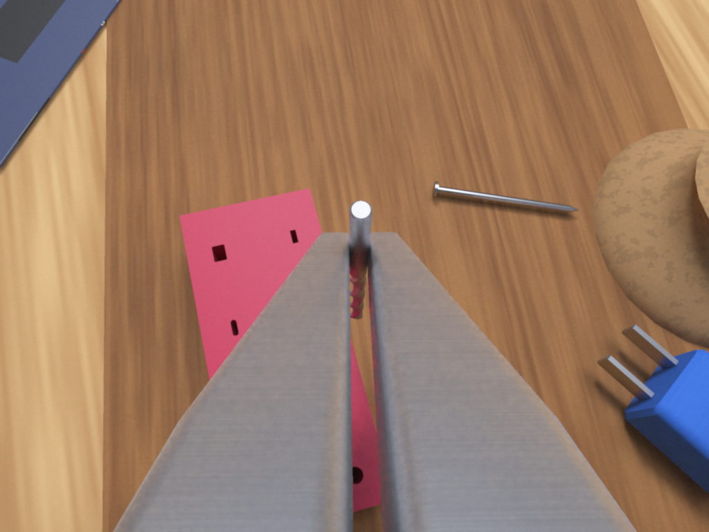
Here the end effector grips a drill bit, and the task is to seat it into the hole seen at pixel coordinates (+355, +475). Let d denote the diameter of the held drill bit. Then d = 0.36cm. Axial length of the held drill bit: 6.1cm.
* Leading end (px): (355, 315)
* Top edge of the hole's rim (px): (355, 466)
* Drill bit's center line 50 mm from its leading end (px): (359, 237)
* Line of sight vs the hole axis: 4°
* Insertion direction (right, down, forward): [-0.06, 0.35, 0.94]
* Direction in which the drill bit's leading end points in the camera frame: [-0.01, 0.36, 0.93]
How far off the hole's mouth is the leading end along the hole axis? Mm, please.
Can't tell exactly from nearly end-on: about 0 to 4 mm. A side view would settle it.
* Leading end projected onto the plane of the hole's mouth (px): (355, 317)
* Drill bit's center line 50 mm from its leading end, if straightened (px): (374, 240)
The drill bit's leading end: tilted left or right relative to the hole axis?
Right
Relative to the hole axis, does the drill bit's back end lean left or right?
Left
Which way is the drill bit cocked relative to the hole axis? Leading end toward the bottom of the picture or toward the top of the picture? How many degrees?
Down, 1°
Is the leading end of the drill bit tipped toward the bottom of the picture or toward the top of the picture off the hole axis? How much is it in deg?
Down, 1°
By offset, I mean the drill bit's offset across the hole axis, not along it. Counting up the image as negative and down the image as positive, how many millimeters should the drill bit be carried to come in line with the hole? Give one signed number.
+38.6 mm
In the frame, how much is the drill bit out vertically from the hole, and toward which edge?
38.6 mm, toward the top edge
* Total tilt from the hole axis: 3°
